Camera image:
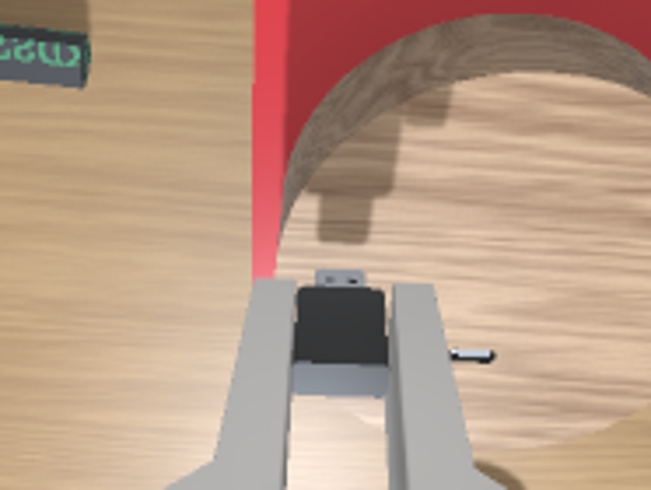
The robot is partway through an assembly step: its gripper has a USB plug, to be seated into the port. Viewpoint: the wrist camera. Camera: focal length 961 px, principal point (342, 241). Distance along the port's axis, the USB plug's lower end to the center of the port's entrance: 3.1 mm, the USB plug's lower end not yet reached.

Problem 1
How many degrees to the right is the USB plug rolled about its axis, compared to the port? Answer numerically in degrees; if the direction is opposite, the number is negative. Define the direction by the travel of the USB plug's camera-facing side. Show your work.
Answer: Across its tip, its midline runs from (314, 273) to (365, 275)
Matched to the port, that would run from (315, 273) to (365, 275)
So it's rolled about 0°
Answer: 0
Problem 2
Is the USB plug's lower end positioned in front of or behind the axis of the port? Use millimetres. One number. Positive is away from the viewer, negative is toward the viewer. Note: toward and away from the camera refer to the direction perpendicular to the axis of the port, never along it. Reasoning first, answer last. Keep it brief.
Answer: Tip at (340, 274), port at (471, 356)
Gap along the axis ≈ 3.1 mm
Pushed straight in, it lands at (340, 263)
Its miss has a component of 103.8 px toward the viewer
Scale that way ≈ 4.61 px/mm
Offset = 103.8 / 4.61 = 22.5 mm
Answer: -22.5
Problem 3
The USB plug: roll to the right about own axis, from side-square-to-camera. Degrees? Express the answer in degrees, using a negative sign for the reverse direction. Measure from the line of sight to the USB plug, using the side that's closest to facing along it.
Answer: 3
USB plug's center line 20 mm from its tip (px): (340, 357)
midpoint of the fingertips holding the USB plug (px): (341, 333)
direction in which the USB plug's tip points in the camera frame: [0.00, -0.57, 0.82]
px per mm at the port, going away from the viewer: 4.3
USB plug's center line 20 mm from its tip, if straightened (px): (340, 357)
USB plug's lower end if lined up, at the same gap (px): (473, 368)
